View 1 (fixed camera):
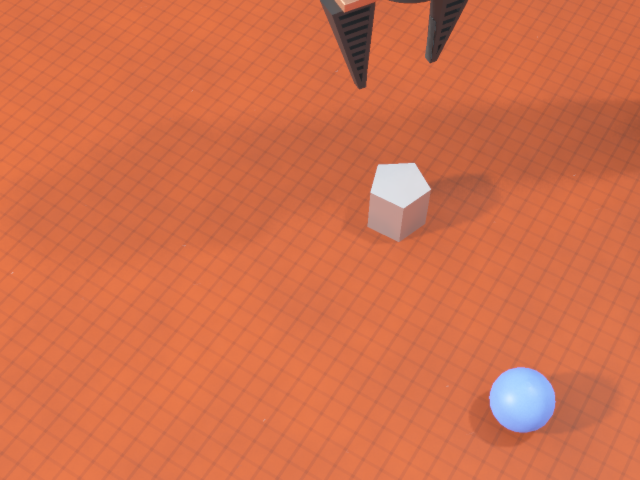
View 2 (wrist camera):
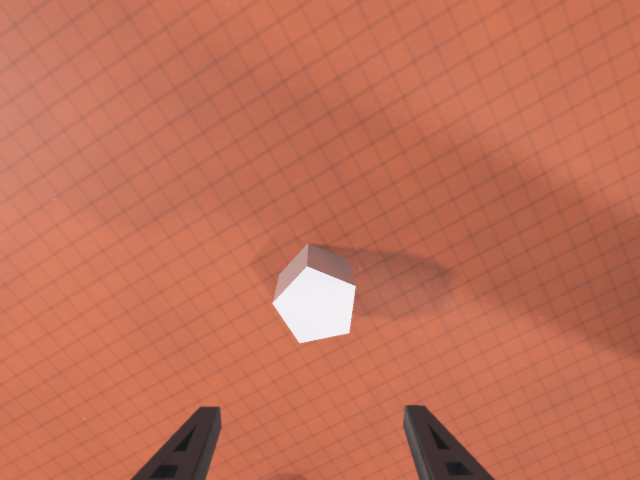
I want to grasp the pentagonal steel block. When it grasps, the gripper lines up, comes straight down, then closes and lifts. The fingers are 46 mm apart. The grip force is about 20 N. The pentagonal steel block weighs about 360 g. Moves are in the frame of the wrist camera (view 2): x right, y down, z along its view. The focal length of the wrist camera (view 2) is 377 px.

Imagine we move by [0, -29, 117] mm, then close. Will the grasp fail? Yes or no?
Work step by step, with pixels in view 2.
Open fingertips: [275, 267] and [357, 267]
Their height above the table: 12 mm
Way in: clear.
The fingers overlap it by 27 mm from their tips.
Width at the pads: 36 mm
Once gripped, the pads press on it about 20° from head-on.
Weight: about 360 g
Center of mass: [316, 291], 12 mm horizontally from the middle of where it's gripped
The pads can hold that.
Answer: No

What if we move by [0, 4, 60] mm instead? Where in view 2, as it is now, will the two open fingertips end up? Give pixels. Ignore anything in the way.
[260, 357] and [371, 356]

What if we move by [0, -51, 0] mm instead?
[221, 213] and [403, 213]
